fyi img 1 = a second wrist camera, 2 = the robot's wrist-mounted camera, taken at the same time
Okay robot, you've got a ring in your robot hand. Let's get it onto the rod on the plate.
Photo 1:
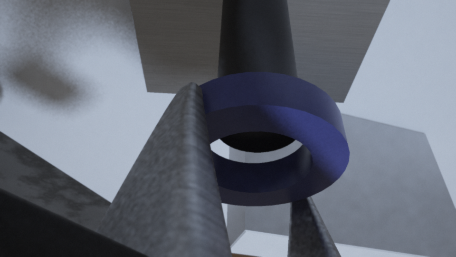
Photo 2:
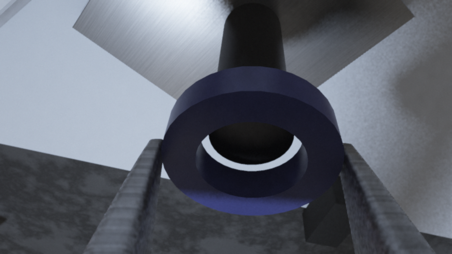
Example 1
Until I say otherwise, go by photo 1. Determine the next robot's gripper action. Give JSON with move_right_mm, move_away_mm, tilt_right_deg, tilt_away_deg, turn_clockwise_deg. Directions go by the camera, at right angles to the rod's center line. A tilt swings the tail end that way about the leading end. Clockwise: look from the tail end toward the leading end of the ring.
{"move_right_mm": 1.1, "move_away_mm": -0.8, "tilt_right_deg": 0, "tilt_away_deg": 0, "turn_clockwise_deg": 0}
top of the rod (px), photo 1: (258, 127)
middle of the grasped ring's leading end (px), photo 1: (254, 134)
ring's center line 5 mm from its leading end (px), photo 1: (254, 149)
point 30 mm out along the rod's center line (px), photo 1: (262, 236)
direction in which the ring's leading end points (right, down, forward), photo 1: [0.02, -0.79, 0.62]
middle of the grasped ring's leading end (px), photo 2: (251, 137)
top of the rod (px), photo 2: (251, 136)
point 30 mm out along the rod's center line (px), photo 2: (250, 231)
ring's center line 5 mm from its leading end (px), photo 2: (251, 150)
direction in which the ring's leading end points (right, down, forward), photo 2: [0.06, -0.67, 0.74]
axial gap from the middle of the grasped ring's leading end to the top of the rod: 2 mm
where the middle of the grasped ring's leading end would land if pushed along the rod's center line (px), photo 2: (251, 132)
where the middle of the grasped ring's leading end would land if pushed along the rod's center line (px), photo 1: (254, 129)
